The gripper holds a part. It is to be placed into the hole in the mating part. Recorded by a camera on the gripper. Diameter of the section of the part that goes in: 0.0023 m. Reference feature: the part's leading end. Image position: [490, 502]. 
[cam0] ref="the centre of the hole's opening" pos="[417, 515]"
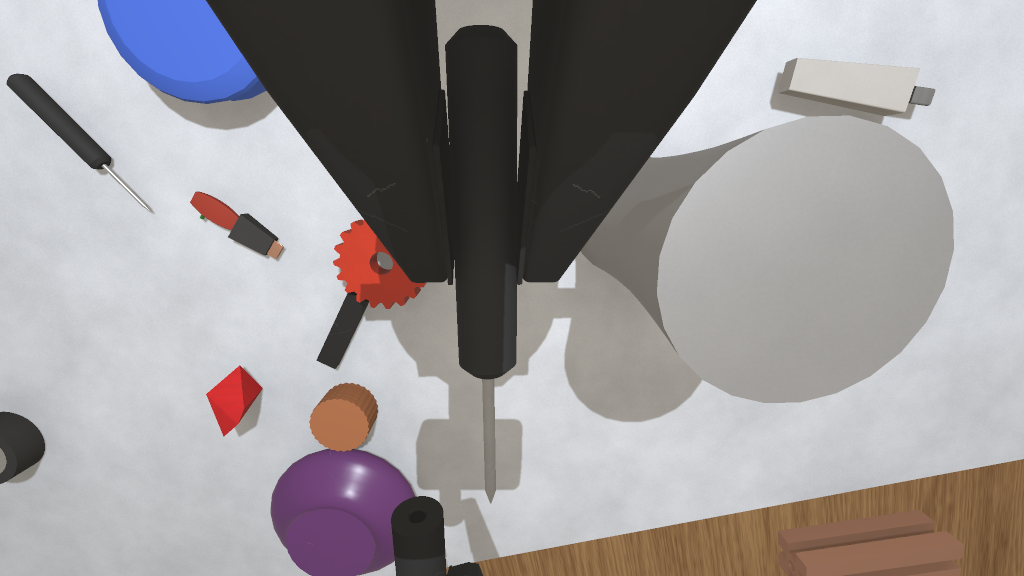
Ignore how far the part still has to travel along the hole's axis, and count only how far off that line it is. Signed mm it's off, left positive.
-16 mm
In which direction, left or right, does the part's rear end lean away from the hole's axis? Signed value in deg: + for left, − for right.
1
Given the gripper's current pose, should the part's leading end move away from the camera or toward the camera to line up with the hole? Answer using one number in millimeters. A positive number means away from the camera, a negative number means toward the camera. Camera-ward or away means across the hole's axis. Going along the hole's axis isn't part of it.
3
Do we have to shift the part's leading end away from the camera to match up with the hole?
Yes
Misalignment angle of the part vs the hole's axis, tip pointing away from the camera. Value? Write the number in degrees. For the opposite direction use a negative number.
1
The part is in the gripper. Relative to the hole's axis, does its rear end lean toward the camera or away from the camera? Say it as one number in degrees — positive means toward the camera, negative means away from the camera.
1
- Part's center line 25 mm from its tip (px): [488, 400]
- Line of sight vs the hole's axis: 46°
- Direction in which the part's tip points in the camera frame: [0.01, 0.95, 0.31]
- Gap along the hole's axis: 5 mm
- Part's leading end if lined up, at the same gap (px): [416, 498]
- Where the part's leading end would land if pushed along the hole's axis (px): [490, 520]
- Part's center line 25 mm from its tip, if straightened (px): [490, 399]
